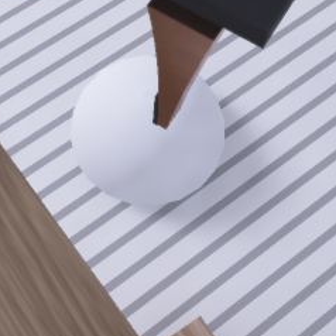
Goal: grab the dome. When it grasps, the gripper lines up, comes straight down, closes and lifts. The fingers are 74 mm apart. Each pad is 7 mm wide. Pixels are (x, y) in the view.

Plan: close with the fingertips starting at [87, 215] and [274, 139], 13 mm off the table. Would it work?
No
